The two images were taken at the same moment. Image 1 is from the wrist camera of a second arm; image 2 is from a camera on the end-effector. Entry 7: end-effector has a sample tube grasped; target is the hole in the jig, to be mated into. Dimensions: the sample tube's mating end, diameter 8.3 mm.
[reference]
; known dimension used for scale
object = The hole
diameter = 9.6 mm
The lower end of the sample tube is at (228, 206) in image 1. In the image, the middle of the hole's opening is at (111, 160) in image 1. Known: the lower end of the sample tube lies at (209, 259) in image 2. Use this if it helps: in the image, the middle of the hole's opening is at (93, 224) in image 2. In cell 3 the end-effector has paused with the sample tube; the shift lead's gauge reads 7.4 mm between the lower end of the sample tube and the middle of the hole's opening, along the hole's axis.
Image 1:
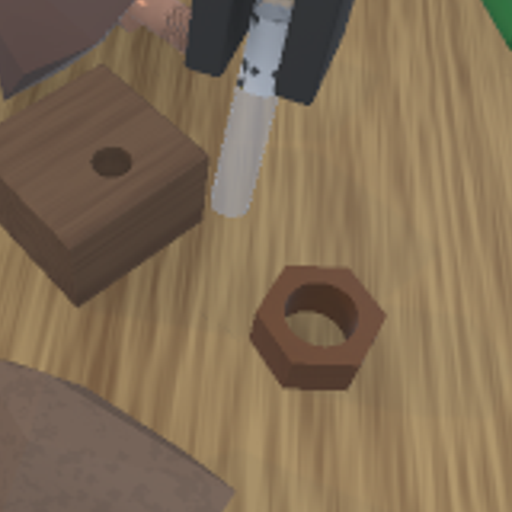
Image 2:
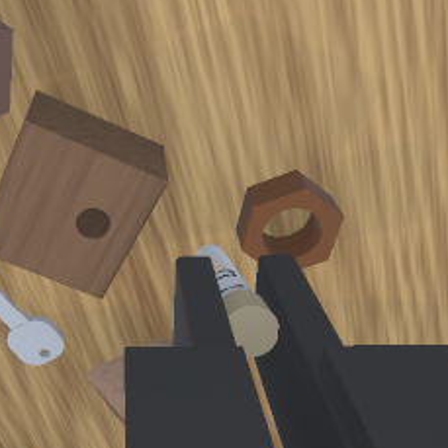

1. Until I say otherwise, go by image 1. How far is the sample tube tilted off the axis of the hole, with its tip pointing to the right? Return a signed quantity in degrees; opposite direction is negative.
-6

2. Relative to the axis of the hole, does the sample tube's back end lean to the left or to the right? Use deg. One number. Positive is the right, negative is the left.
6

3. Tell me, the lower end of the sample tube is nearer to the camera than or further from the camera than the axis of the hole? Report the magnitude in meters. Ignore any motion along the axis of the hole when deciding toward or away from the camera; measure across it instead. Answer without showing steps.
nearer, 0.018 m

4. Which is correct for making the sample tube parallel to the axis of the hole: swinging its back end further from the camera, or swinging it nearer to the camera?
nearer

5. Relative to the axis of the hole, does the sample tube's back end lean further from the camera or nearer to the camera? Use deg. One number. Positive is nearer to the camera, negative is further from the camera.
-17
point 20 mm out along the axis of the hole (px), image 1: (109, 99)
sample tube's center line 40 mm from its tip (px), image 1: (273, 29)
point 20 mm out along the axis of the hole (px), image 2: (90, 262)
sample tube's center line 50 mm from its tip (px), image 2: (242, 317)
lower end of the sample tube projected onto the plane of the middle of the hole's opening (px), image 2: (207, 245)
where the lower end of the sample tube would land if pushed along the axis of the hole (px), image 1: (225, 226)
